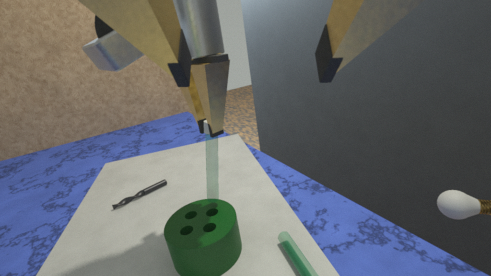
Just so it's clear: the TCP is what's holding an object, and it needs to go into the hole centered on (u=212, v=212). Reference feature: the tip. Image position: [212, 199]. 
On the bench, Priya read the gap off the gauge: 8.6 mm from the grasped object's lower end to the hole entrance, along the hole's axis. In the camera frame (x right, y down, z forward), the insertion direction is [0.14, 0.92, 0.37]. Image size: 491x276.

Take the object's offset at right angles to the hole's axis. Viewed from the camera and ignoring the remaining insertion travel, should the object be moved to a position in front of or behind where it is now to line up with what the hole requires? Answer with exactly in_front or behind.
in_front

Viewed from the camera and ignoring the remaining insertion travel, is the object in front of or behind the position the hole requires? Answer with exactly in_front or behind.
behind

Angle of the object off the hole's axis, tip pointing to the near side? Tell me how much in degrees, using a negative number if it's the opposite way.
0.9

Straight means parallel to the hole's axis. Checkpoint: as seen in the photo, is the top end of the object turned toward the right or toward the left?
right

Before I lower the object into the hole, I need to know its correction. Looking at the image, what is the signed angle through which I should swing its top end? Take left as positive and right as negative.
10.0°

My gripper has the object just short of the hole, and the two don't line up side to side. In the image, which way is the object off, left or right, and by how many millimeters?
Right, 4.3 mm
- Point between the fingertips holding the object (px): [211, 133]
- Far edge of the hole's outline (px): [211, 208]
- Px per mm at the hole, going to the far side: 0.5
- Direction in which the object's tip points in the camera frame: [-0.03, 0.95, 0.32]
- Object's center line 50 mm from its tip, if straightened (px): [204, 164]
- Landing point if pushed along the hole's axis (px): [214, 205]
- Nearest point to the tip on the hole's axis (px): [210, 206]
